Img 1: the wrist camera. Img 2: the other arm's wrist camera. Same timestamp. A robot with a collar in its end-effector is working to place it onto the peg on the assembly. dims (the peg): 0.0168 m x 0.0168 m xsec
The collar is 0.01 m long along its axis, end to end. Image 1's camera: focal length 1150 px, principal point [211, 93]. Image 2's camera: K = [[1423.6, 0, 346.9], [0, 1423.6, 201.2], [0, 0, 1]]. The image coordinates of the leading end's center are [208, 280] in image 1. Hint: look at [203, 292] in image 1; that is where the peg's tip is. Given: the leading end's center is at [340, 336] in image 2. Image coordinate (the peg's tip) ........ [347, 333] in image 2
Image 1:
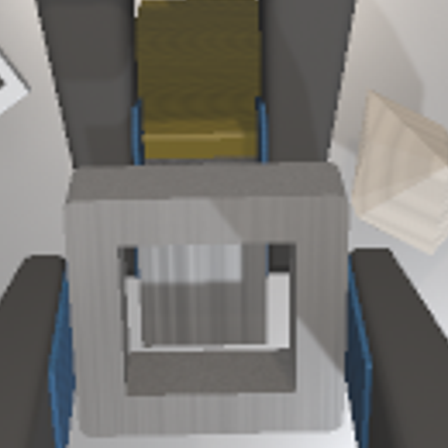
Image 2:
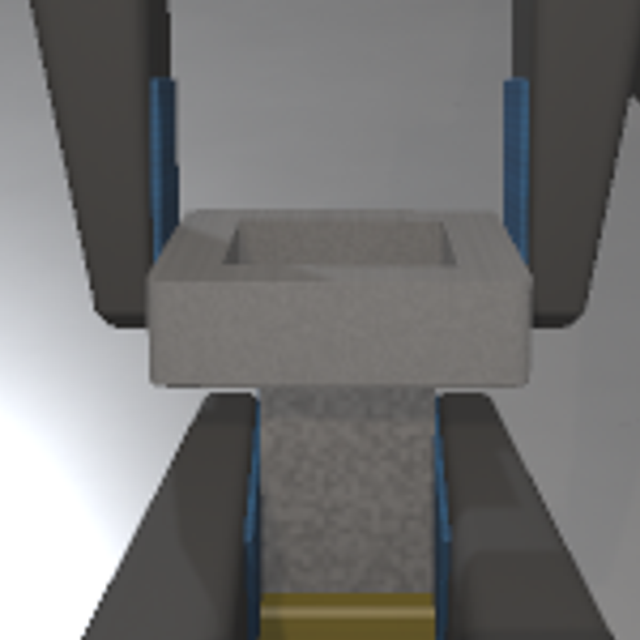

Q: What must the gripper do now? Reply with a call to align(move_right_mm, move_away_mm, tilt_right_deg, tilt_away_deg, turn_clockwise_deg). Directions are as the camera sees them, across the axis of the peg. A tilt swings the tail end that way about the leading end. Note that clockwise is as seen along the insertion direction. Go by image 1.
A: align(-0.7, 1.8, 0, 0, 0)
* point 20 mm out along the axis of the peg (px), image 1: [204, 382]
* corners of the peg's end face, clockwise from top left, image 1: [137, 237], [266, 234], [266, 344], [142, 347]
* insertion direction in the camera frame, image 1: [-0.01, -0.37, 0.93]
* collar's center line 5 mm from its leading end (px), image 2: [340, 287]
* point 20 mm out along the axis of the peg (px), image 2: [347, 137]
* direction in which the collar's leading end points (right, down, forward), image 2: [0.00, 0.98, 0.18]
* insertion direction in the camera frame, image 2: [0.00, 0.98, 0.18]
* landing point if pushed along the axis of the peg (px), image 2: [340, 338]
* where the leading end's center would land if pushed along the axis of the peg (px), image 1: [208, 280]
